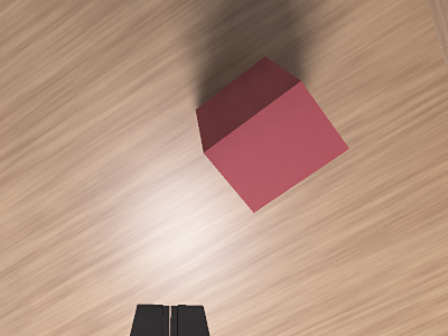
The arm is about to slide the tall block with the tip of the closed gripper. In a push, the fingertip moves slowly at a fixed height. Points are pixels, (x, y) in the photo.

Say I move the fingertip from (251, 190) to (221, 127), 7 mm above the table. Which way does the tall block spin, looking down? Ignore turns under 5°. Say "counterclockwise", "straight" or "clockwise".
clockwise
